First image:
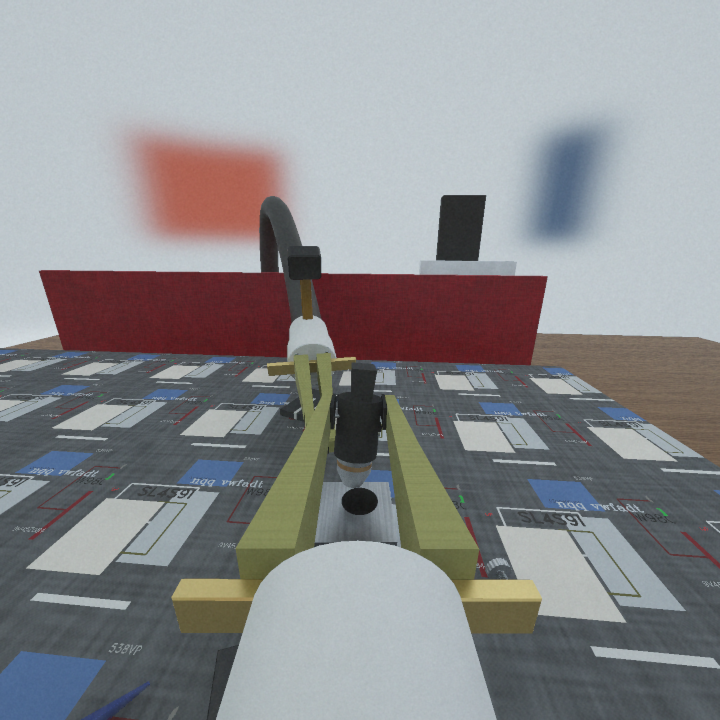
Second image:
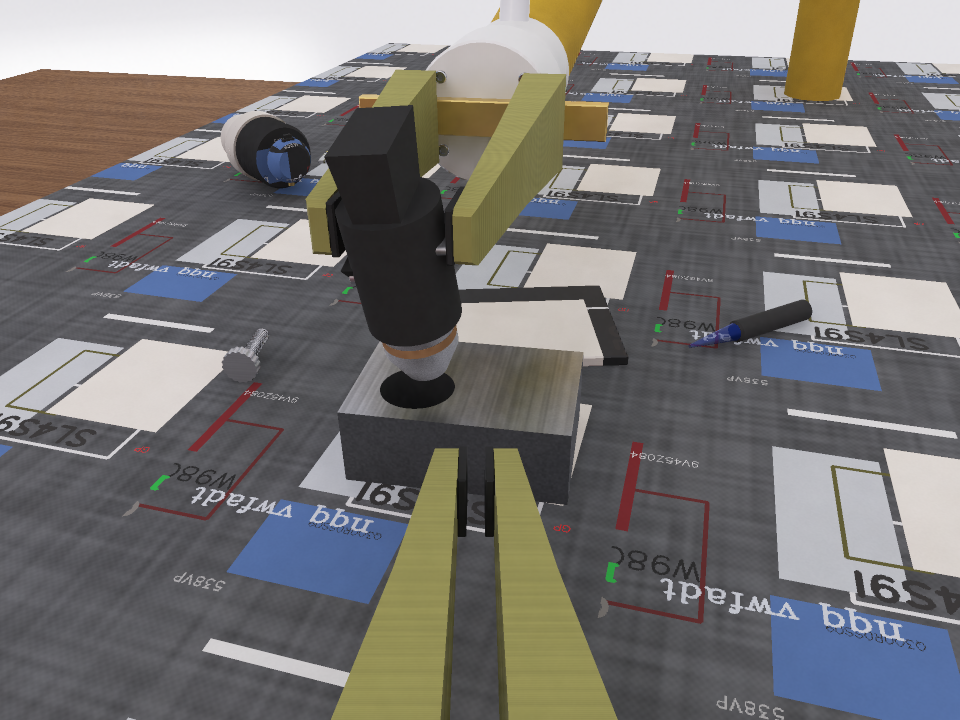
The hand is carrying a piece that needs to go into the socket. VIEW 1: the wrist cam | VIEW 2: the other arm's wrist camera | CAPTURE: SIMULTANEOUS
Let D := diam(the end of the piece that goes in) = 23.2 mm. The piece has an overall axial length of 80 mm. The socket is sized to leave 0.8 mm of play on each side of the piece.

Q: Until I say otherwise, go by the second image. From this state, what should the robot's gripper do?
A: Swing the piece's upper end 8° right and 9° to the far side, pivoting on its lower end. Move the piece 3.5 mm left and 5.5 mm to the far side. Then push it straight in.
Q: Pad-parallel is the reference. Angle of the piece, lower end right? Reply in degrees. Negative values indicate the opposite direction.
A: 5
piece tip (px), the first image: (352, 482)
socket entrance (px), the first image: (359, 500)
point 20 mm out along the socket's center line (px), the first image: (359, 476)
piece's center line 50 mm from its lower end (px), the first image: (359, 411)
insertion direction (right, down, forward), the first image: [-0.01, 0.95, 0.32]
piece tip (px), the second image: (427, 366)
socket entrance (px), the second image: (417, 387)
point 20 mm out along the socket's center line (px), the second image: (414, 334)
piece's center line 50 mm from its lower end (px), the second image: (395, 232)
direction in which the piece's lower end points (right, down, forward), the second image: [0.13, 0.75, 0.65]
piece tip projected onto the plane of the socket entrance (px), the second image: (428, 396)
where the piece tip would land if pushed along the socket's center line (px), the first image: (352, 495)
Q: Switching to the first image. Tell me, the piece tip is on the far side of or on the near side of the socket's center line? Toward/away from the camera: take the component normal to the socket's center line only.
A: far side
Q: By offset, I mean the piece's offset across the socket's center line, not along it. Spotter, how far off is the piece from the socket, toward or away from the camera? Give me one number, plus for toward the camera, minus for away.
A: -4.3 mm
